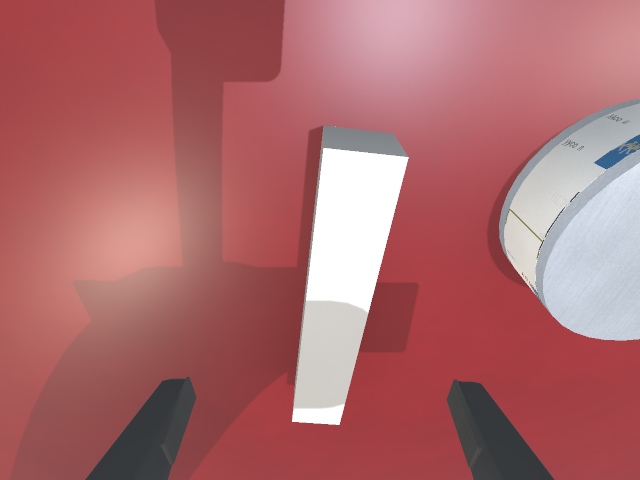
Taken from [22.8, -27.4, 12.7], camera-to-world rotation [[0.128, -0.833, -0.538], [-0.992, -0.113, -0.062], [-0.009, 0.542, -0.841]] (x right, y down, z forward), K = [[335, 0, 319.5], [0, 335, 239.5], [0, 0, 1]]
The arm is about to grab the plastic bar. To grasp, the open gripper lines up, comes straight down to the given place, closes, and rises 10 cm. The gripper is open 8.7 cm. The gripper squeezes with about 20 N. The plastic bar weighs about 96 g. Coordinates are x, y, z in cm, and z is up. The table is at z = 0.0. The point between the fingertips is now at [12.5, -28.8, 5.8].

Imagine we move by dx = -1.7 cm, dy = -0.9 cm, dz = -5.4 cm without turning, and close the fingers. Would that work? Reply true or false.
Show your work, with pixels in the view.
Open fingertips: [249, 310] and [422, 312]
Their height above the table: 0.4 cm
Way in: clear.
The fingers overlap it by 2.3 cm from their tips.
Width at the pads: 2.7 cm
Once gripped, the pads press on it about 5° from head-on.
Weight: about 96 g
Center of mass: [333, 304], 1.4 cm horizontally from the middle of where it's gripped
The pads can hold that.
Answer: true

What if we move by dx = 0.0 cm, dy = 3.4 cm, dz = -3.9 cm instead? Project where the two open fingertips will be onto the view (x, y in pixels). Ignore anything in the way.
[144, 297] and [345, 299]

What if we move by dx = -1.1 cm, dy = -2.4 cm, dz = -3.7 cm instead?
[275, 332] and [467, 333]

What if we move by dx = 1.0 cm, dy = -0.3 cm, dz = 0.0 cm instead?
[200, 368] and [469, 371]

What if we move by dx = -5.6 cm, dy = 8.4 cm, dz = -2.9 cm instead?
[45, 387] and [223, 388]
